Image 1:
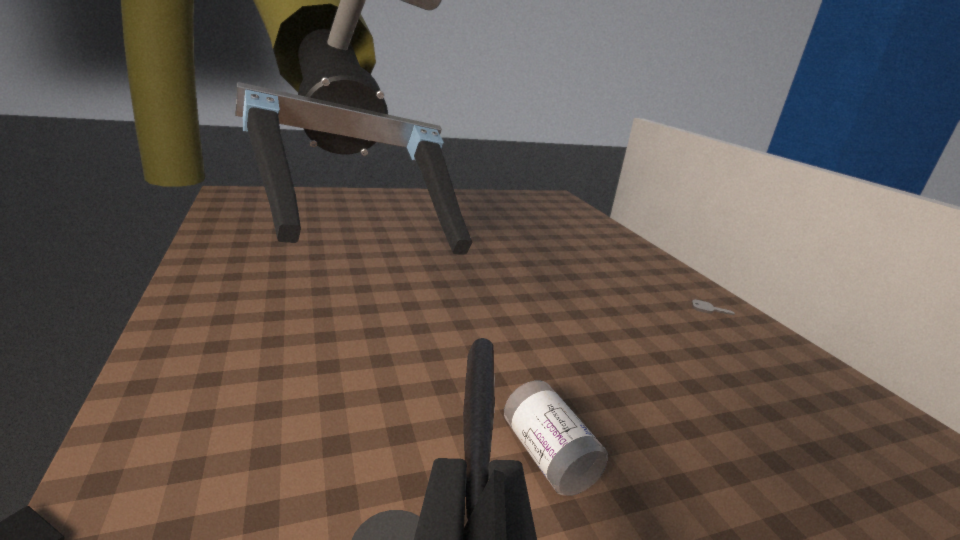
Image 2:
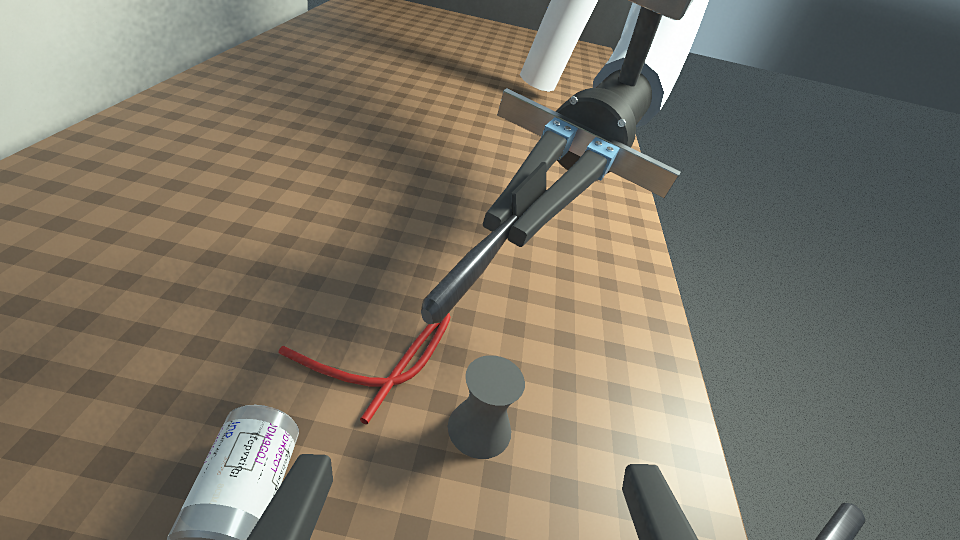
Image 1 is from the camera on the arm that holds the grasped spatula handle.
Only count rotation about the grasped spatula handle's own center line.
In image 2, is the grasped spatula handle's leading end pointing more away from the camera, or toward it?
toward
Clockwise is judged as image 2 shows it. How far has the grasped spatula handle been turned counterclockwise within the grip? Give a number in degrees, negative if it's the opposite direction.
20
